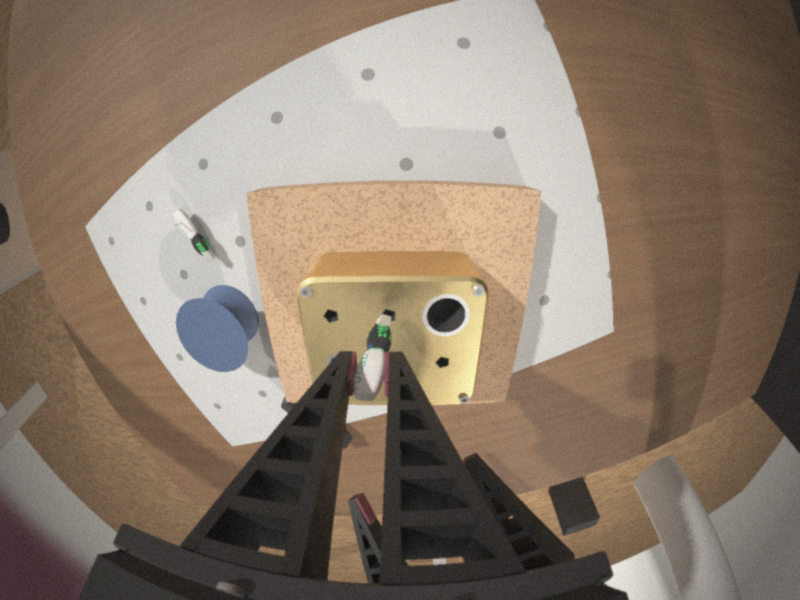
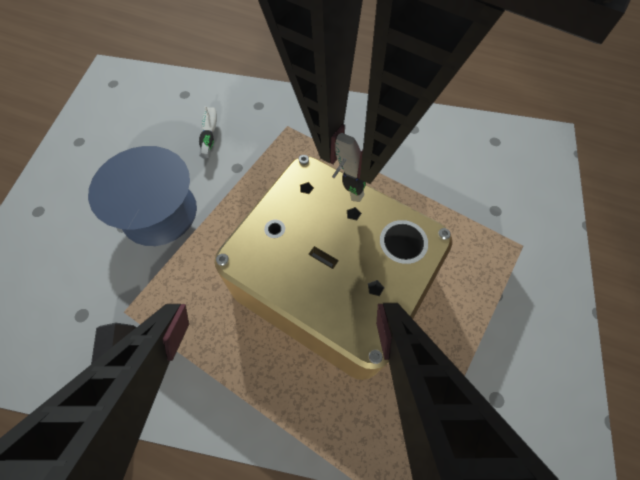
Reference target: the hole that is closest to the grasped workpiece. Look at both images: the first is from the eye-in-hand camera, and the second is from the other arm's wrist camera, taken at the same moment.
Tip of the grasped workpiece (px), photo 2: (357, 196)
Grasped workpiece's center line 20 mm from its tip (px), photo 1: (375, 354)
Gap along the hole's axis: 9 mm
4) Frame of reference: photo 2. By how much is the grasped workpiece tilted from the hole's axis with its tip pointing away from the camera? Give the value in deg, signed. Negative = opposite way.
5.2
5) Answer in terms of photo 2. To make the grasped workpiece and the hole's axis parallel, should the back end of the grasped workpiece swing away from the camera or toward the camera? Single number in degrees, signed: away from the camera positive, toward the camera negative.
5.2
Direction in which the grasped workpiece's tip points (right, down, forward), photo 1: [0.13, -0.56, 0.82]
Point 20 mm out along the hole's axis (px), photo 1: (386, 341)
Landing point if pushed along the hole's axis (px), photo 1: (385, 309)
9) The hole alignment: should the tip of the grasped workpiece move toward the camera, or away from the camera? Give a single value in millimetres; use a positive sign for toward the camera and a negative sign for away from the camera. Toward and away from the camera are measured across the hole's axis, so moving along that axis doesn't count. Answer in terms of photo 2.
3
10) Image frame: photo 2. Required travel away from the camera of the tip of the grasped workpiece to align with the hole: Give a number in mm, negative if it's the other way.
-3
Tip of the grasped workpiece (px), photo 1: (384, 320)
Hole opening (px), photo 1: (388, 316)
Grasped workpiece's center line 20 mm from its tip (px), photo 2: (352, 170)
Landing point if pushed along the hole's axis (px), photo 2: (355, 207)
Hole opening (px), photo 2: (353, 213)
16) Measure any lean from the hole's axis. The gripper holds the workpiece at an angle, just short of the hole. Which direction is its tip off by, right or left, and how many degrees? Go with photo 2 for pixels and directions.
Right, 10.2 degrees
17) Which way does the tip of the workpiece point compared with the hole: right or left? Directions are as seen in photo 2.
Right
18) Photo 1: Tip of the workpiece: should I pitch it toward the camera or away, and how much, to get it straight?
Away, 9.2°
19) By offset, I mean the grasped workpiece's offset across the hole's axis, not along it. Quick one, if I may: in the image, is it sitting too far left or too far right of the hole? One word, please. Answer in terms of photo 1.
left
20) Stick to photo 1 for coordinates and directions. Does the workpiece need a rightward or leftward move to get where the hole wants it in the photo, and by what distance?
Rightward, 1 mm
